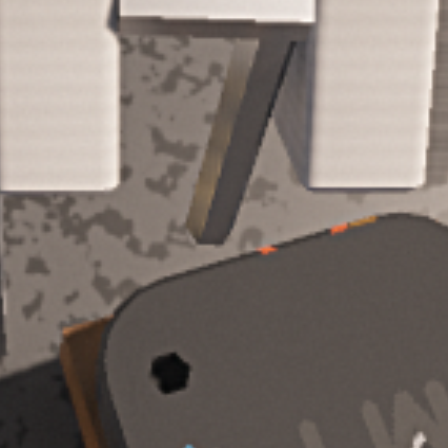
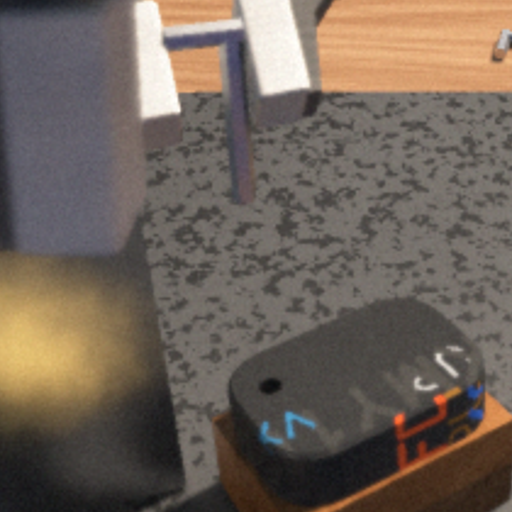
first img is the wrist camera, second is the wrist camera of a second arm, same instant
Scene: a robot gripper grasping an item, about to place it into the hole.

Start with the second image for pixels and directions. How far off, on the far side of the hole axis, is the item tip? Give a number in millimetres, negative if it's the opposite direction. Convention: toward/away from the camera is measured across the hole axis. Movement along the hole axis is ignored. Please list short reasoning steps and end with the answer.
The second image: tip at (244, 200), hole at (270, 386)
The first image: tip at (208, 227), hole at (169, 373)
Let g be the gap along the axis, d the offset away from the second image's camera, and s the offset to the right in the second image
s ≈ 0.8 mm
In the second image it looks 32.7 mm out along the axis: 0.75 g + 0.66 d = 32.7
In the first image it looks 12.7 mm out along the axis: 0.27 g + 0.95 d + 0.15 s = 12.7
Solving: g = 42.6 mm, d = 1.1 mm
Answer: +1.1

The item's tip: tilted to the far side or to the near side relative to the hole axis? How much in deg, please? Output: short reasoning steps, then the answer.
Tip at (244, 200)
30 mm back along its center line: (229, 35)
If it were straight, that would be at (220, 45)
The difference has a component of 10.4 px to the far side
At about 2.55 px/mm, that's 10.4 / 2.55 = 4.1 mm
Its tail end leans asin(4.1 / 30) = 8° that way, so its tip points to the near side
Answer: near side, 8°

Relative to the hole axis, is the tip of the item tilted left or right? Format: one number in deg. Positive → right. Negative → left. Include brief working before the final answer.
Tip at (244, 200)
30 mm back along its center line: (229, 35)
If it were straight, that would be at (220, 45)
The difference has a component of 10.9 px right
At about 6.13 px/mm, that's 10.9 / 6.13 = 1.8 mm
Its tail end leans asin(1.8 / 30) = 3° that way, so its tip points left
Answer: -3

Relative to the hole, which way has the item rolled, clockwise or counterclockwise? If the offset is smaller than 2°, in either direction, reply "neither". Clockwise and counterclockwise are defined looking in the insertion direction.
clockwise
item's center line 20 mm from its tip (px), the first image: (248, 96)
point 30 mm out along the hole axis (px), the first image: (188, 287)
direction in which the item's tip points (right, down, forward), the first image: [-0.09, 0.53, 0.84]
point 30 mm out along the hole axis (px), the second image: (250, 262)
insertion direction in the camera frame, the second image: [0.08, 0.83, 0.55]
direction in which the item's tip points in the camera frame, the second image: [0.05, 0.90, 0.43]
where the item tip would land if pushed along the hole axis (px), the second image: (273, 381)
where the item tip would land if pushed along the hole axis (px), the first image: (177, 363)
